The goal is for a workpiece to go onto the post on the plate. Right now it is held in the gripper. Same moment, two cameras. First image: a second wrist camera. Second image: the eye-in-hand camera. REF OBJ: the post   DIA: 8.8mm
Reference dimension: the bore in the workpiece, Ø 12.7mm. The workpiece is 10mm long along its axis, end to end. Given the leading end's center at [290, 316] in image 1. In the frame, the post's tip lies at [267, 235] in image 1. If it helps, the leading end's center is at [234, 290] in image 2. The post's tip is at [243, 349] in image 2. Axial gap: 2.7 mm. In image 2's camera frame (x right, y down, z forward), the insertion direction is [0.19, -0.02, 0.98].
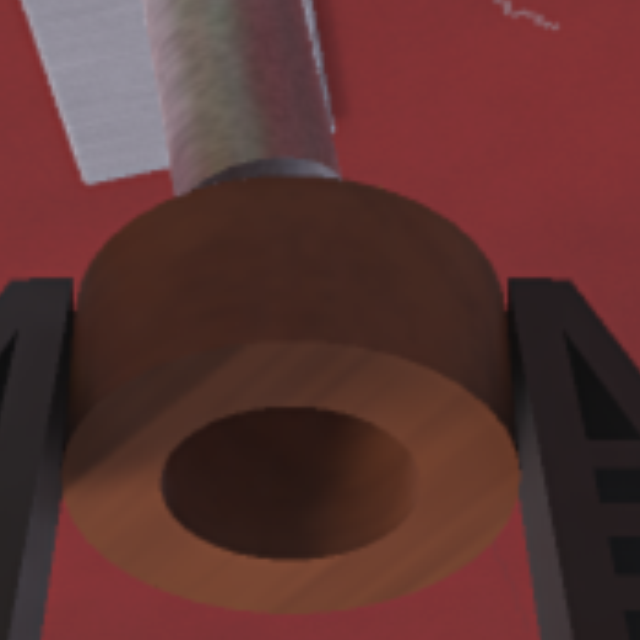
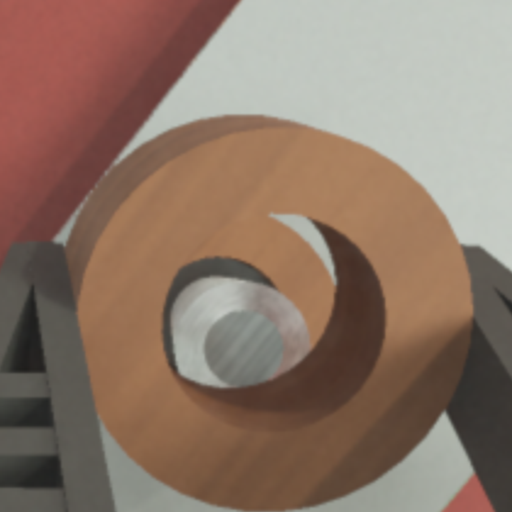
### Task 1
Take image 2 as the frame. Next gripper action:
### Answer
Swing the workpiece's tail end 9.6 degrees to the left and 9.9 degrees toward the top of the picture, pivoting on its leading end. Shift the workpiece 4 mm toward the bottom of the picture. Then push it straight on.
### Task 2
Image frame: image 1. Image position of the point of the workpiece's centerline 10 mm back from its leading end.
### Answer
[290, 479]
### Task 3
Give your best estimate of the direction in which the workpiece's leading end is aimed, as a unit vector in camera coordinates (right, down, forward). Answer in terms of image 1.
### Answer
[0.00, -0.66, 0.75]
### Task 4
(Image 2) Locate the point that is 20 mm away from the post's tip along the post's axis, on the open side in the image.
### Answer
[262, 368]
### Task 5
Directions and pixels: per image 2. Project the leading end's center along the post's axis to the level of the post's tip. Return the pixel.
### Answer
[232, 289]
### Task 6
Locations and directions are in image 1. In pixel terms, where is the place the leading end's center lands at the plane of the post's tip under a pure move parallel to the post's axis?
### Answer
[281, 271]
